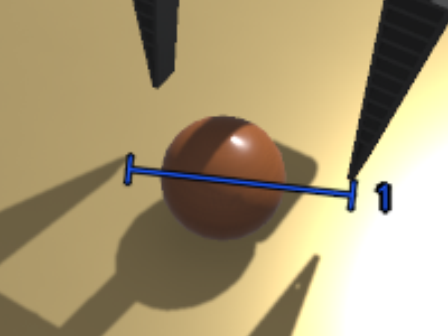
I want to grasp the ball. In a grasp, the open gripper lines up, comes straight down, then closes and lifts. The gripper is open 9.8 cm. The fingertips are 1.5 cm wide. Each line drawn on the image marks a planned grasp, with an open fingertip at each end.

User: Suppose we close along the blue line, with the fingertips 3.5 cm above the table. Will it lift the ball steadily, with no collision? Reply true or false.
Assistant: true
